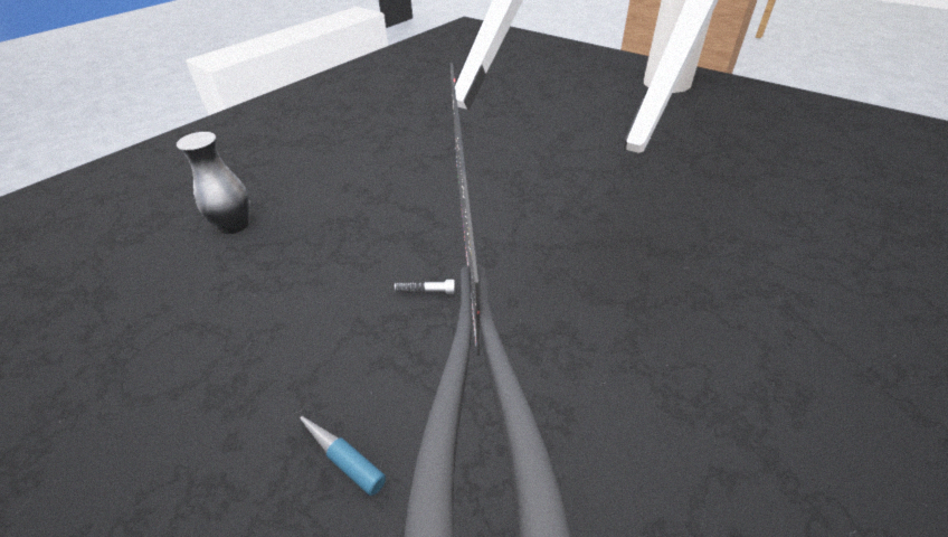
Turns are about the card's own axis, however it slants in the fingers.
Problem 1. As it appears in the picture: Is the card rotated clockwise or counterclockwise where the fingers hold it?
Counterclockwise
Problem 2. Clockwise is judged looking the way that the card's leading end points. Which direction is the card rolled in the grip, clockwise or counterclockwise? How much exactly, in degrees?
2° counterclockwise
